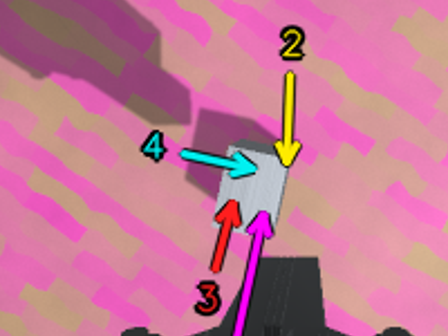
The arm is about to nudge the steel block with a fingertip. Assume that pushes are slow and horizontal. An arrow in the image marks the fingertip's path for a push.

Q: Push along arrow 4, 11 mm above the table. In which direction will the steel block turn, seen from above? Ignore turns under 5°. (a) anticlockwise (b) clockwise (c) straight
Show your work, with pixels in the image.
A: The push goes from (183, 153) to (252, 168).
In the image, it goes mostly right.
The center of mass is at (255, 185).
The push's line passes above the center of mass.
Pushing right, above the center of mass, turns it clockwise.
Answer: b
